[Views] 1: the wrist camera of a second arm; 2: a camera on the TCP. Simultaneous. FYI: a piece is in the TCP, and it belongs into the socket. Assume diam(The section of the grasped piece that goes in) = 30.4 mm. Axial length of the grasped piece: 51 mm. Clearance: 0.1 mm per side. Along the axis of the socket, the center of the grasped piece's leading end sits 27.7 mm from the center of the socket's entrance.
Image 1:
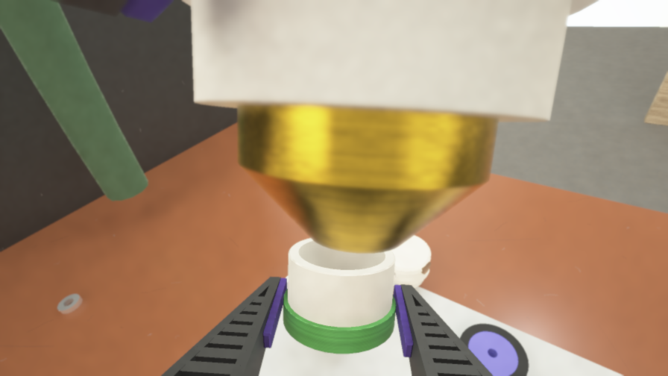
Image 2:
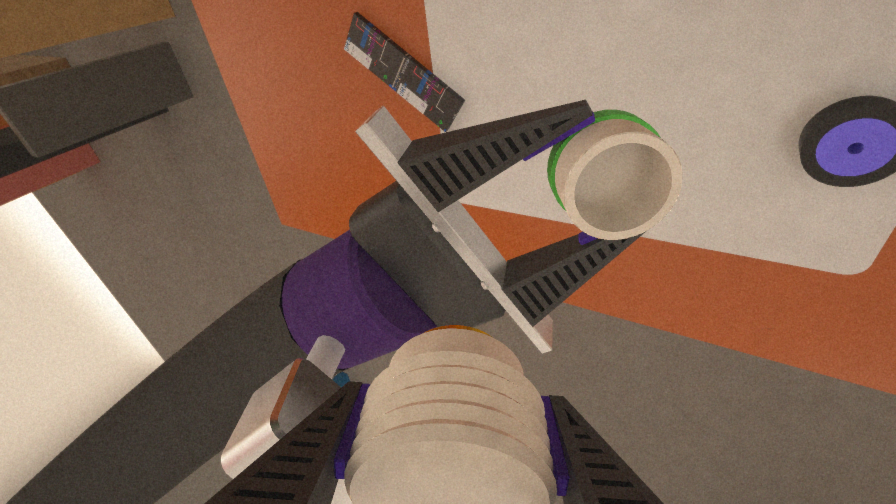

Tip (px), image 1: (355, 234)
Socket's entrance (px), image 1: (341, 252)
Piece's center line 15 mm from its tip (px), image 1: (363, 121)
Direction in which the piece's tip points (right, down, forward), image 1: [-0.05, 0.98, 0.20]
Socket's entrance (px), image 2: (622, 189)
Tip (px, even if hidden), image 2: (457, 341)
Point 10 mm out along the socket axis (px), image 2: (632, 202)
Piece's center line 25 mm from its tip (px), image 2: (454, 405)
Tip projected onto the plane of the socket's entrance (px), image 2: (459, 291)
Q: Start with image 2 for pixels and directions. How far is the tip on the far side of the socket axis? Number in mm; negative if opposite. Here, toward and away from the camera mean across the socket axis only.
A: 22
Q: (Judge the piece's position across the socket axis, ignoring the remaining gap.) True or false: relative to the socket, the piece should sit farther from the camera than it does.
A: False
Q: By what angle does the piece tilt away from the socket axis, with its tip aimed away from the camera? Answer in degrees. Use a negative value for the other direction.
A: -1
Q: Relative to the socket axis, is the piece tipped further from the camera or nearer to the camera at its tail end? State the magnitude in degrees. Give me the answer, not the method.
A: 1 deg further
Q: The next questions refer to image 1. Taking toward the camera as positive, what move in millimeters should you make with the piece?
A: -67 mm
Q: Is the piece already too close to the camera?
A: Yes
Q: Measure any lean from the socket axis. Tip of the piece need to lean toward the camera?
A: Yes
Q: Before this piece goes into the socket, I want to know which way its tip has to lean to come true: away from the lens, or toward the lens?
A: Toward the lens
